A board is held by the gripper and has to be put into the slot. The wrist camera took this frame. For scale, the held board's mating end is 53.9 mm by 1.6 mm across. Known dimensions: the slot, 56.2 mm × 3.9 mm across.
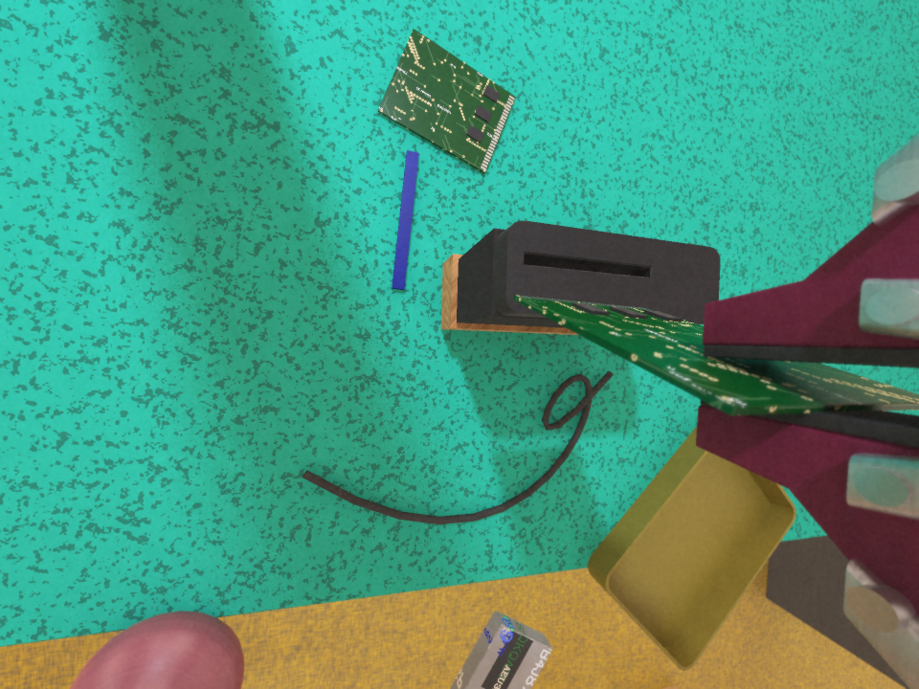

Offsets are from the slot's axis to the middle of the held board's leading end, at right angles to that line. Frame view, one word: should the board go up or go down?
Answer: up
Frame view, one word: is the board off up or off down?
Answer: down
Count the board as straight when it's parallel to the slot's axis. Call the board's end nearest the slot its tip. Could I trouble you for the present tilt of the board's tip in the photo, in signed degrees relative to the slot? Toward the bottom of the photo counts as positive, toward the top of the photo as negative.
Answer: -19°
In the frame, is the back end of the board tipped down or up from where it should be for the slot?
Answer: down
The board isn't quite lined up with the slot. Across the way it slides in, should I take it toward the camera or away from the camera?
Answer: away
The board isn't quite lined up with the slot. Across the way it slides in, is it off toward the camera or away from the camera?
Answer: toward
